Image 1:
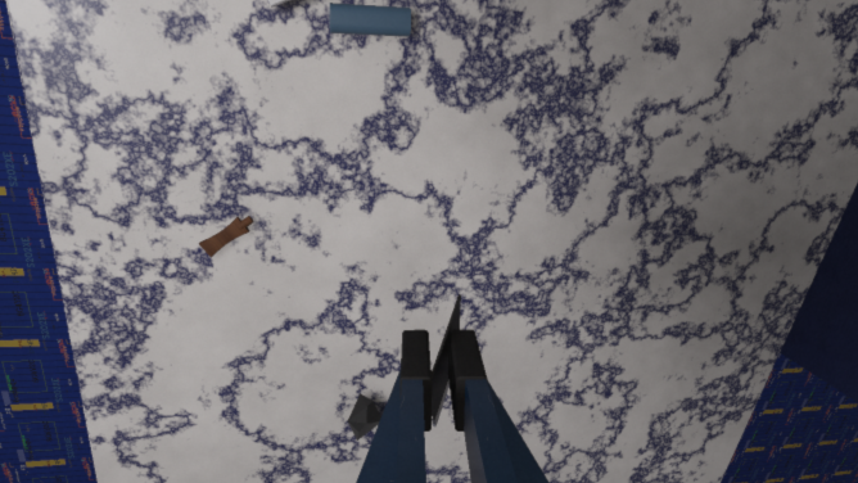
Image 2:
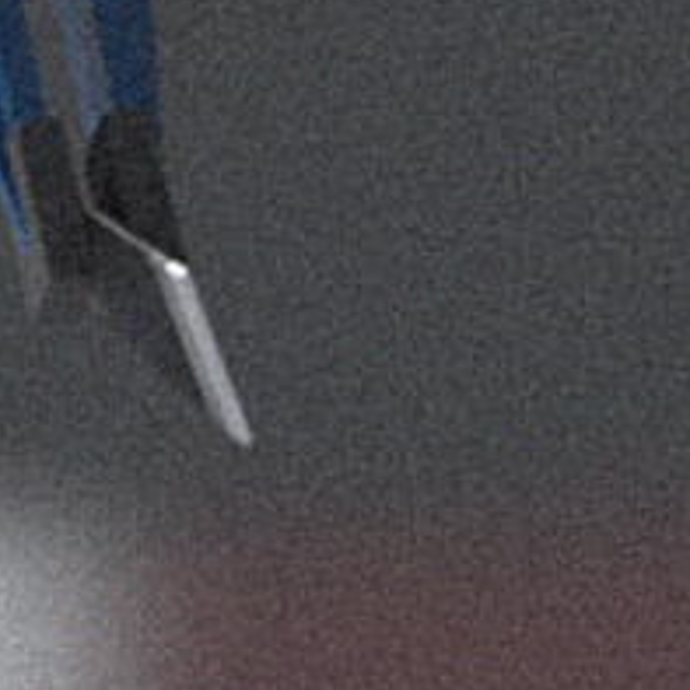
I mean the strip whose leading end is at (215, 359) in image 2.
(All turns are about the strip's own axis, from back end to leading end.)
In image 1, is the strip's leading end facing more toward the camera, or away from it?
Away

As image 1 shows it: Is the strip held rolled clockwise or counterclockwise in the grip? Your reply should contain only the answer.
Clockwise

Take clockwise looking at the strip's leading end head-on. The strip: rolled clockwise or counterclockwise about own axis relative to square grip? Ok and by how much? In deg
20° counterclockwise
